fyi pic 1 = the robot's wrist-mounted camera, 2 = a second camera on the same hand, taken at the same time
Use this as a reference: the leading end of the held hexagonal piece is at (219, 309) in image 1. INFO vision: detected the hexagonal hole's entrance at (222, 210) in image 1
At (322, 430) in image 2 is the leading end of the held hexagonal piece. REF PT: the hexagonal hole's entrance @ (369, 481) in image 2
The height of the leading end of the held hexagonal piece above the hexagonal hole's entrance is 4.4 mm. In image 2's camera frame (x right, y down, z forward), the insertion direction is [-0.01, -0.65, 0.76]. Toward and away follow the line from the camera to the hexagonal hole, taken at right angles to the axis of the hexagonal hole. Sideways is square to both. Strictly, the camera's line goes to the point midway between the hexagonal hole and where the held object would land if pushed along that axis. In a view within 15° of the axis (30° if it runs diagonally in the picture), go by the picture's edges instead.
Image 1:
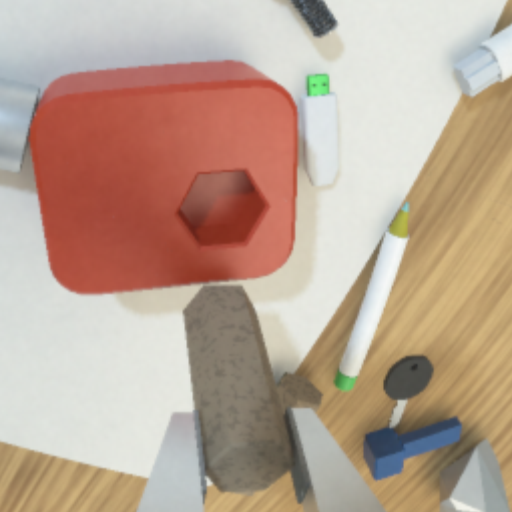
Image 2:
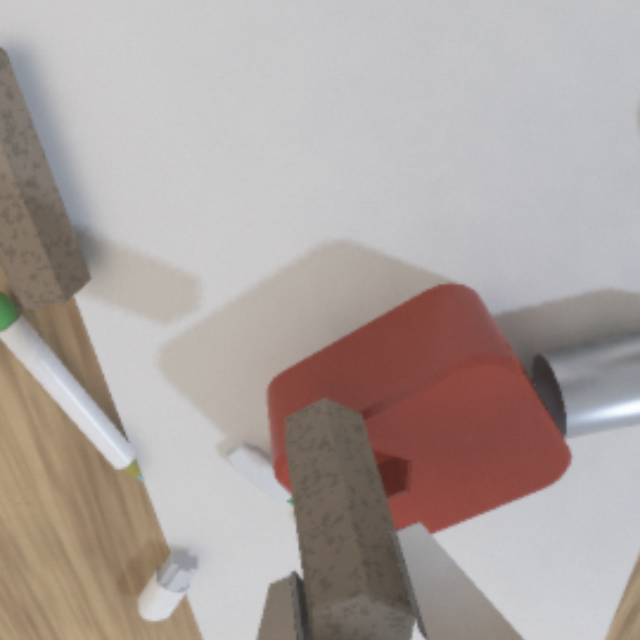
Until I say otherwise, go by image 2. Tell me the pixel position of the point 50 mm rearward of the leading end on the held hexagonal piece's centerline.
(353, 579)
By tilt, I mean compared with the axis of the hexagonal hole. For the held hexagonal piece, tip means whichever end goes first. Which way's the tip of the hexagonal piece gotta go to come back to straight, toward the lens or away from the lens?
Toward
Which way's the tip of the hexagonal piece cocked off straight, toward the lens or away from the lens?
Away
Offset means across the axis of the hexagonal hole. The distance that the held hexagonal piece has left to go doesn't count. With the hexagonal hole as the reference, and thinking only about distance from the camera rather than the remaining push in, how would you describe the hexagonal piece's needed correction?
Further from the camera
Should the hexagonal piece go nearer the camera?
No
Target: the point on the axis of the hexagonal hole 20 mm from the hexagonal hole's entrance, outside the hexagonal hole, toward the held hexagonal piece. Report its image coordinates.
(381, 536)
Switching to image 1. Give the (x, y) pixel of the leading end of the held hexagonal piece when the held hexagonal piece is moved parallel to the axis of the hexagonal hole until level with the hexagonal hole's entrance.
(216, 301)
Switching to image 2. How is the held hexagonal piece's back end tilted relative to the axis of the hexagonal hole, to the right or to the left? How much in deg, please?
Right, 1.3°
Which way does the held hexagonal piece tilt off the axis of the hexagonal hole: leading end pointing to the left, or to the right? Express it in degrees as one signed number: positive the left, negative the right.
+1.3
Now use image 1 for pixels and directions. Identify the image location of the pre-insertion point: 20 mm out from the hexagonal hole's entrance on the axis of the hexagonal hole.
(238, 240)
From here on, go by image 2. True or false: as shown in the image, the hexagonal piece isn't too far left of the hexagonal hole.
False
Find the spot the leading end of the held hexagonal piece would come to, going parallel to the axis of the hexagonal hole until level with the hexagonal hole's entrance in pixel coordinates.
(320, 419)
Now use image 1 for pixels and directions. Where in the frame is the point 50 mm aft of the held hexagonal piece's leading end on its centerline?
(243, 432)
